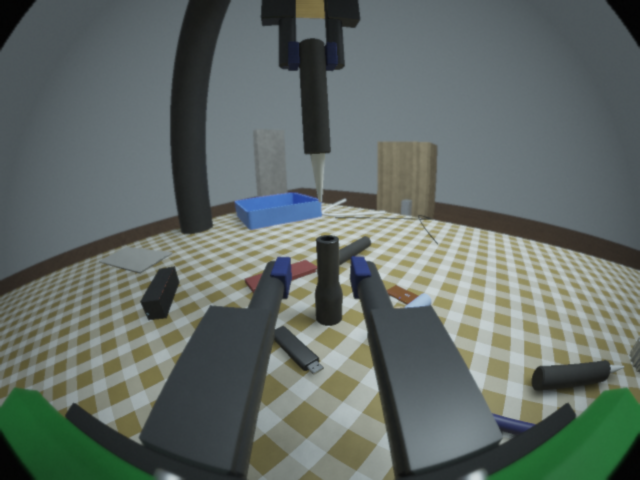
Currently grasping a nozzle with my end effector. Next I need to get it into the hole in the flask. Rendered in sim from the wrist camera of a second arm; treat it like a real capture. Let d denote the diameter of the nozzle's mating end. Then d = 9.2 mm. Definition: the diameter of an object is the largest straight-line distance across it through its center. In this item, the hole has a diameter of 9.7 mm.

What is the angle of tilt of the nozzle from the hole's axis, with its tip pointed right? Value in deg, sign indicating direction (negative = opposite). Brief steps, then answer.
Tip at [320, 202]
50 mm back along its center line: [315, 121]
If it were straight, that would be at [317, 121]
The difference has a component of 1.7 px left
At about 1.68 px/mm, that's 1.7 / 1.68 = 1.0 mm
Its back end leans asin(1.0 / 50) = 1° that way, so its tip points right
So: 1
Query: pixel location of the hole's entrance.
[327, 238]
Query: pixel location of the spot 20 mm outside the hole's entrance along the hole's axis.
[326, 209]
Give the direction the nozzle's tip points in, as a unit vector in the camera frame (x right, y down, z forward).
[0.05, 0.94, 0.35]
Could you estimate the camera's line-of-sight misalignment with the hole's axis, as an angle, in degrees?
70
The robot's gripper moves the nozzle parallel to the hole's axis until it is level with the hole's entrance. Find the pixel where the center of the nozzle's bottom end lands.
[321, 240]
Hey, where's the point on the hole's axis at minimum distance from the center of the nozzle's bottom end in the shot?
[326, 200]
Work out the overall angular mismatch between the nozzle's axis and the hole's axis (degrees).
1
